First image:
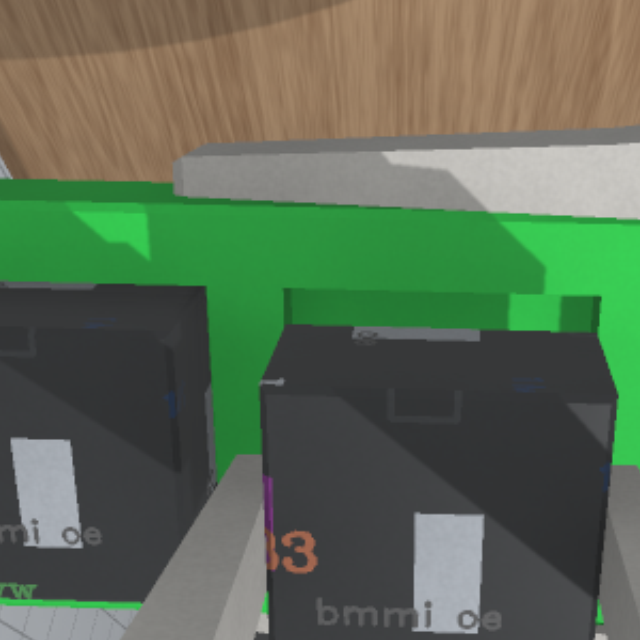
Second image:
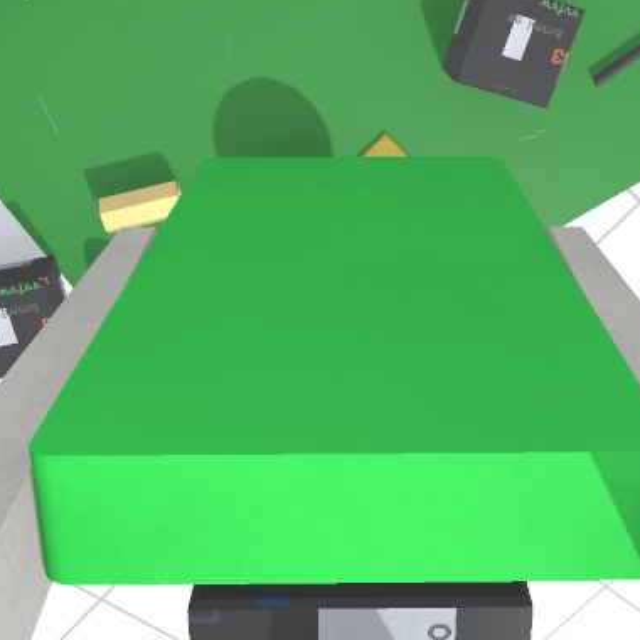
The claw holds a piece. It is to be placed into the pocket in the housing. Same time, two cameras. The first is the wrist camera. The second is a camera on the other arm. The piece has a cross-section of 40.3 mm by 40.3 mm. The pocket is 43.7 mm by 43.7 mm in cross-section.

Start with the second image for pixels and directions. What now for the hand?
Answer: It's lined up and straight, so slide it straight in.

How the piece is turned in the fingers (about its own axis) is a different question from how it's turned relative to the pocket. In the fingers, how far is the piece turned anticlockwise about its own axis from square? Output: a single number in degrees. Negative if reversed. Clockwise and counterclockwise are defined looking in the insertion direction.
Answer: 0
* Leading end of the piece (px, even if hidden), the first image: (436,467)
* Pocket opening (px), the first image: (437,438)
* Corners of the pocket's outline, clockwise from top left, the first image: (283,287), (601,296), (577,575), (291,566)
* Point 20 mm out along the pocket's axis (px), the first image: (435,498)
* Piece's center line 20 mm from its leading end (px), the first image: (433,534)
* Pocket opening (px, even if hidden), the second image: (359,434)
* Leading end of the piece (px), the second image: (359,500)
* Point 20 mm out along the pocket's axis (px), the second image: (359,559)
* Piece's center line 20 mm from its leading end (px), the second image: (359,619)
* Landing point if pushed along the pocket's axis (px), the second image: (359,434)
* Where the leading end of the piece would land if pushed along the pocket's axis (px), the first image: (437,439)
